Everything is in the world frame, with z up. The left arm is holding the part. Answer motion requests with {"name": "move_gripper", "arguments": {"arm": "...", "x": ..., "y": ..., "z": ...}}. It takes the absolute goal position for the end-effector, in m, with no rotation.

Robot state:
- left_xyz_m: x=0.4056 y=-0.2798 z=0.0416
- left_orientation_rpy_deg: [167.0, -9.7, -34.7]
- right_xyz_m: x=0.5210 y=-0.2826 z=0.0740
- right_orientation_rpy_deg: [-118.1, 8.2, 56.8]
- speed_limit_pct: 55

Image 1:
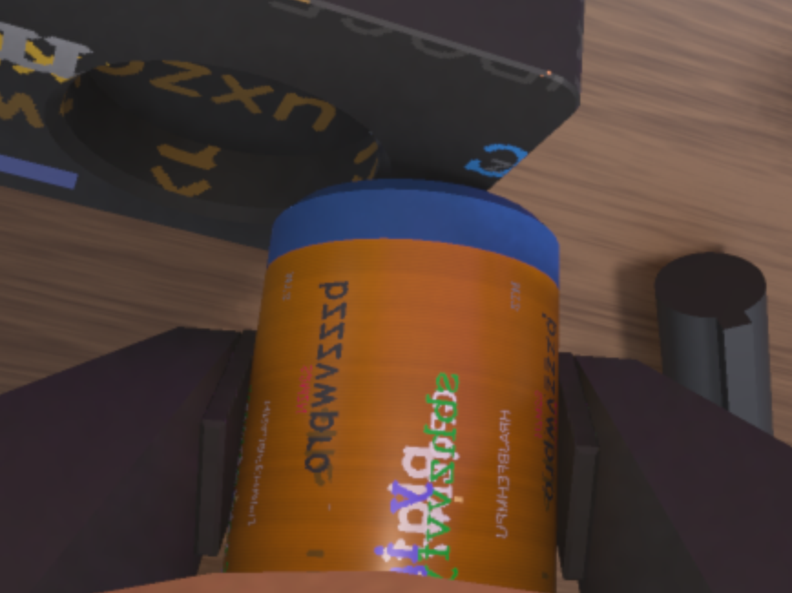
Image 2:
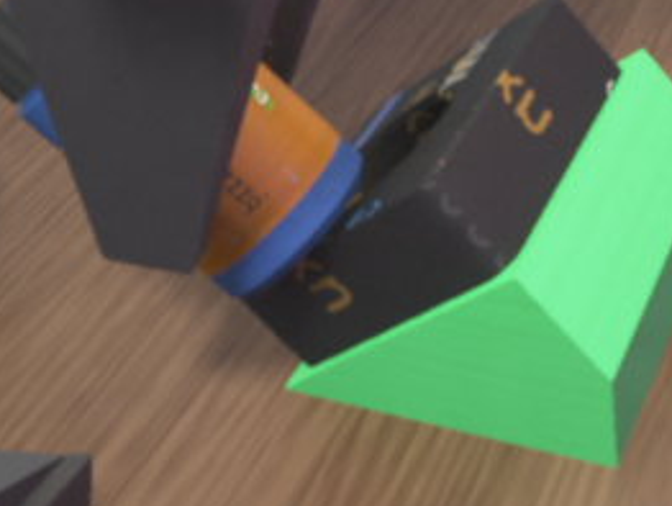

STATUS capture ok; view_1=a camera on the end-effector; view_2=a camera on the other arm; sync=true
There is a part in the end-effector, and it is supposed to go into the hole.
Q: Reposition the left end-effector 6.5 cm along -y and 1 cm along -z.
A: {"name": "move_gripper", "arguments": {"arm": "left", "x": 0.4056, "y": -0.3448, "z": 0.0316}}
